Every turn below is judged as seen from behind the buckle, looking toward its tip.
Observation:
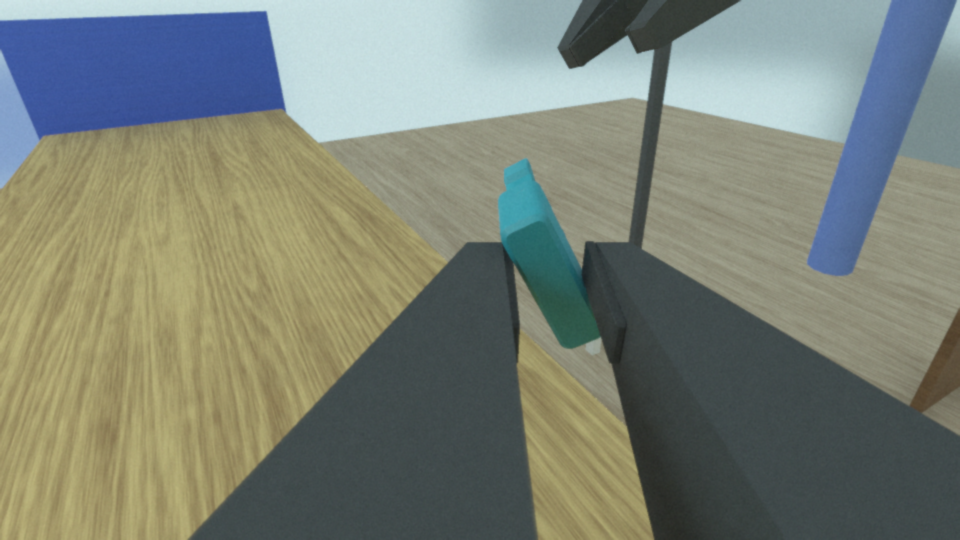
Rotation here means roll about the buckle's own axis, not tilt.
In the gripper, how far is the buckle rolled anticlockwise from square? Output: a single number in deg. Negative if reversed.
27.9
